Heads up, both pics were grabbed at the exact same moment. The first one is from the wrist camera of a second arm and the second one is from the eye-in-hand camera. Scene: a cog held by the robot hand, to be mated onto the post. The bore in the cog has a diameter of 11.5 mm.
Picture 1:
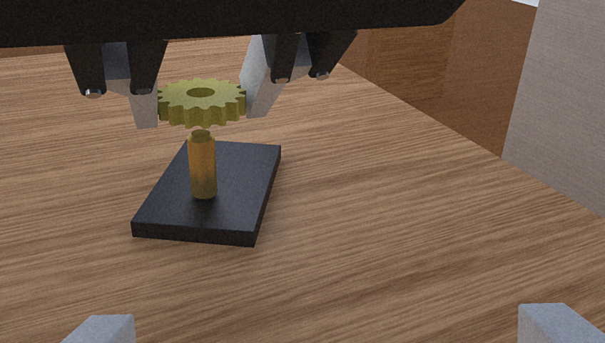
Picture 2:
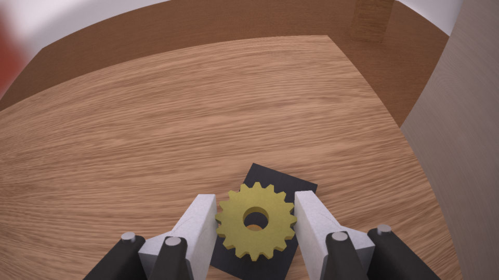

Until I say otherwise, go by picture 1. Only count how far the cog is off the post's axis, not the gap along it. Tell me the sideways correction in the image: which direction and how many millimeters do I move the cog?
Left, 1.1 mm

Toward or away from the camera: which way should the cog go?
Toward the camera
